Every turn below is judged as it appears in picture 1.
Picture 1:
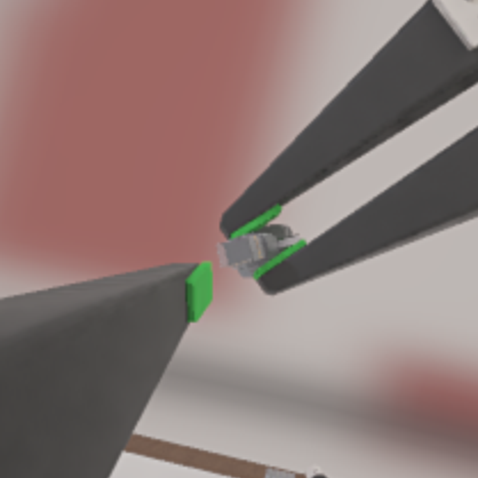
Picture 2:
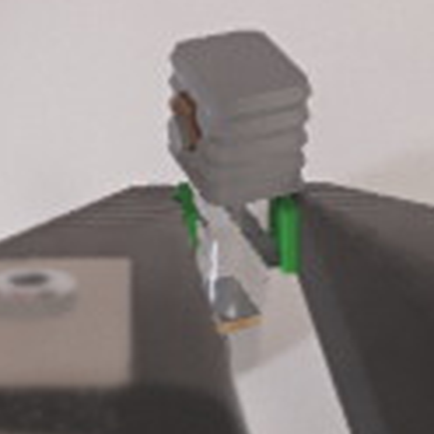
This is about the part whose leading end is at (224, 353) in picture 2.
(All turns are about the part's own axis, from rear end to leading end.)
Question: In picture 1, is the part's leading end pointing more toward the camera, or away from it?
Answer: Toward
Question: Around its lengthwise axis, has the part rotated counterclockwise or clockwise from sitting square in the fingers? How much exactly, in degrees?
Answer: Clockwise, 20 degrees
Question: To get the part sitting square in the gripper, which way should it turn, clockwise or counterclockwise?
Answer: Counterclockwise
